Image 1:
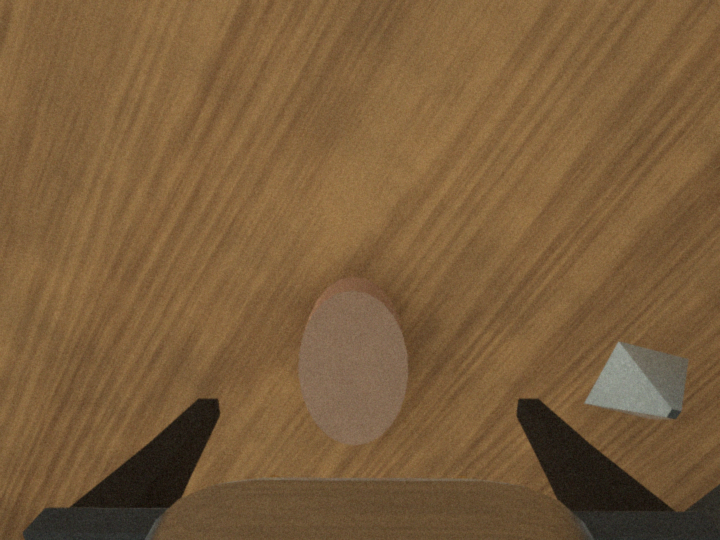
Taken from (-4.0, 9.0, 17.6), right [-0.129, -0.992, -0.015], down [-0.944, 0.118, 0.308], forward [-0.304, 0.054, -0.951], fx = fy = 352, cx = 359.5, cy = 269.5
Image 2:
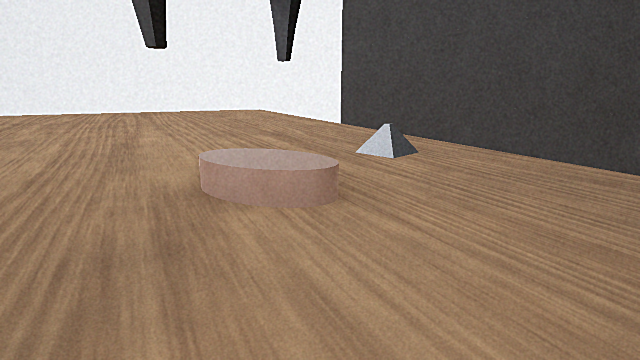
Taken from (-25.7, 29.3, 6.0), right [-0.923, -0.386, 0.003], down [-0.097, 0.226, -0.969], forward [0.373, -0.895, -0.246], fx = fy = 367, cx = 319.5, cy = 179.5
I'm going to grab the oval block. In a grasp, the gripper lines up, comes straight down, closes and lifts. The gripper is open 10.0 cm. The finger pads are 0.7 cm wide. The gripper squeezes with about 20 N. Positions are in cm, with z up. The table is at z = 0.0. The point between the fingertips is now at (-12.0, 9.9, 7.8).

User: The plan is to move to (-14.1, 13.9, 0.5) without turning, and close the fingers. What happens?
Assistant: A finger hits the oval block on the way in.

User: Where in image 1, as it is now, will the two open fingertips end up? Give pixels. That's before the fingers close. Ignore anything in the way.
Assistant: (211, 355) and (390, 355)

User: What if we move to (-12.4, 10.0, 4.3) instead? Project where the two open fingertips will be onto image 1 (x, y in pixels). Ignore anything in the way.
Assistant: (251, 360) and (481, 359)

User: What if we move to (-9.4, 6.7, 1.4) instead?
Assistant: (323, 266) and (531, 265)
